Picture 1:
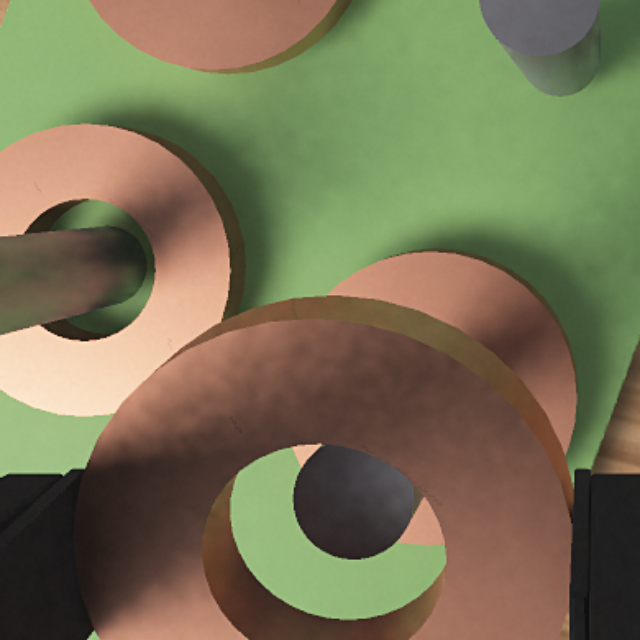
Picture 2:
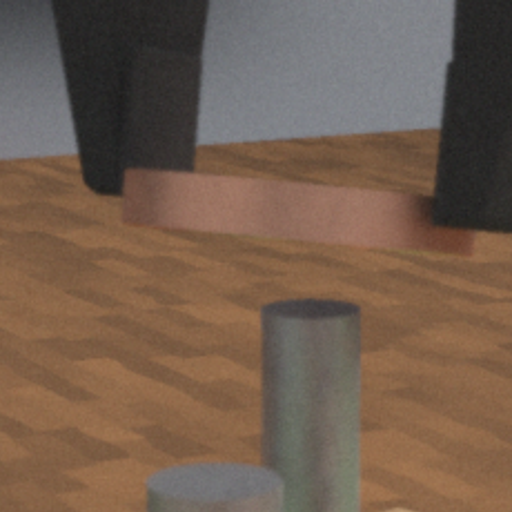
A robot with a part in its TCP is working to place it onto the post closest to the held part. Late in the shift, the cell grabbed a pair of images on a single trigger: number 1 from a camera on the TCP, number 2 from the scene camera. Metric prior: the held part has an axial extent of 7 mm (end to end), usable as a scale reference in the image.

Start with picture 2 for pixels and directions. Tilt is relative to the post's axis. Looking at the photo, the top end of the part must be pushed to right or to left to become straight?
left
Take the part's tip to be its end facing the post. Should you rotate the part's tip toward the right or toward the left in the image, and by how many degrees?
Toward the right, 5.2°
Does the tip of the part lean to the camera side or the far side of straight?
It leans to the camera side, by 9.4°.
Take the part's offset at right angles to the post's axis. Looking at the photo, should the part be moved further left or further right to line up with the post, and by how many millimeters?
Further right, 1.7 mm
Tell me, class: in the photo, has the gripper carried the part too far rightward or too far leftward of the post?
It has carried it too far leftward.
